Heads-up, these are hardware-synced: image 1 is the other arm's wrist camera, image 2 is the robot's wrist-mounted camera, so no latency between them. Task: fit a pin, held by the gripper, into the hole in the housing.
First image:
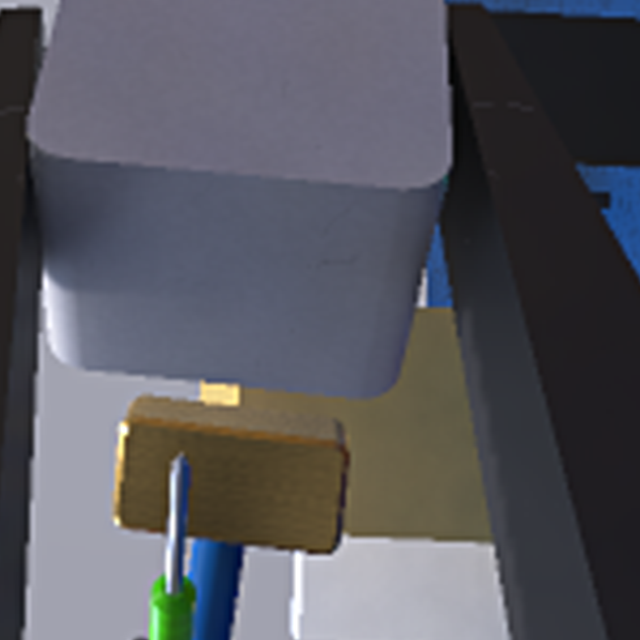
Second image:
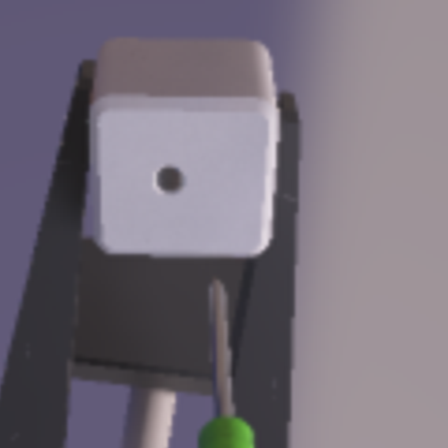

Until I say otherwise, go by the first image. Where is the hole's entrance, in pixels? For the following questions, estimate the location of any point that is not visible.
(256, 271)
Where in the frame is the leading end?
(181, 454)
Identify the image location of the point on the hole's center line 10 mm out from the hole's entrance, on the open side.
(250, 334)
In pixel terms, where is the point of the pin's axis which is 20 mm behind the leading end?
(177, 537)
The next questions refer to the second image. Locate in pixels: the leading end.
(215, 279)
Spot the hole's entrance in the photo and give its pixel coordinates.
(168, 180)
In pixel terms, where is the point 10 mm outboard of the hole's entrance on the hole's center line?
(168, 207)
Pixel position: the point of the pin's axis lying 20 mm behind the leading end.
(220, 361)
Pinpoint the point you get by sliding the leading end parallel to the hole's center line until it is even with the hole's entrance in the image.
(210, 151)
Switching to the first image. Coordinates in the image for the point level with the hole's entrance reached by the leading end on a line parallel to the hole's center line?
(188, 225)
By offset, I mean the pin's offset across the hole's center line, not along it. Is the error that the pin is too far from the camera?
Yes
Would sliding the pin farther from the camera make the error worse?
Yes
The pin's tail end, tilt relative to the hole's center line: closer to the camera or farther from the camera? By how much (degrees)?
2° closer
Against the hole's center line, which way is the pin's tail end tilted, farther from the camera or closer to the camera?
Closer
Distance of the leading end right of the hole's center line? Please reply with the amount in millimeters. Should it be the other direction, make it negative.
-7
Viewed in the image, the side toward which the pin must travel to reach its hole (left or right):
Right
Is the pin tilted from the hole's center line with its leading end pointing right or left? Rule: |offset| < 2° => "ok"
ok
